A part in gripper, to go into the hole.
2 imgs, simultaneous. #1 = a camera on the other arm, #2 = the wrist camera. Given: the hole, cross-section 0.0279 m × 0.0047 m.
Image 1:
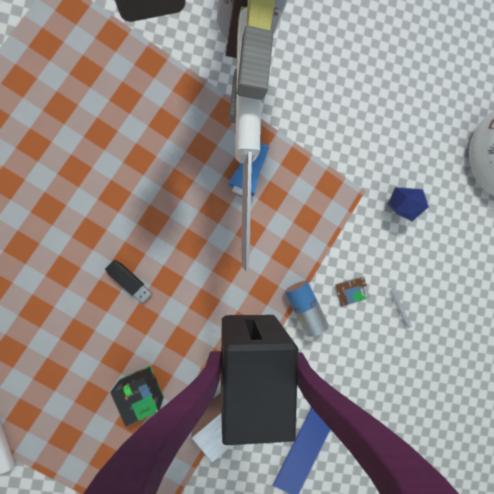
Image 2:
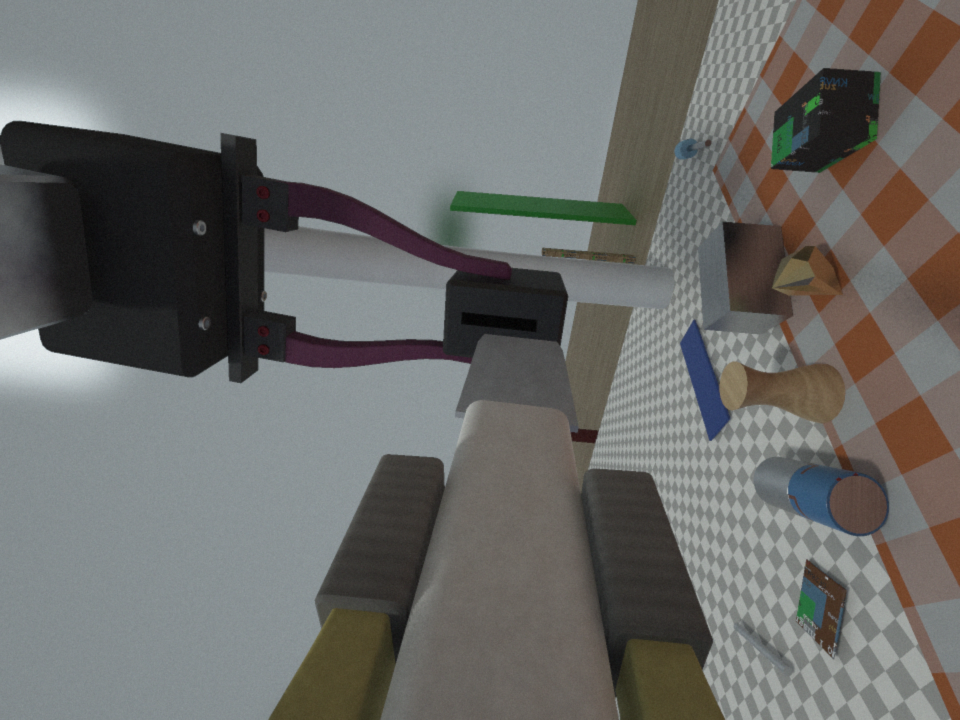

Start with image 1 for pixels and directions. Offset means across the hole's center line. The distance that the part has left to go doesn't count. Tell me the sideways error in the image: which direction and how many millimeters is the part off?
Left, 4.2 mm

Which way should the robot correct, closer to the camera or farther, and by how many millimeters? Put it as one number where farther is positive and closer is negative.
-7.5 mm

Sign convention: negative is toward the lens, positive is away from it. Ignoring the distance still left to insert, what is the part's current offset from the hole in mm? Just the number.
7.5
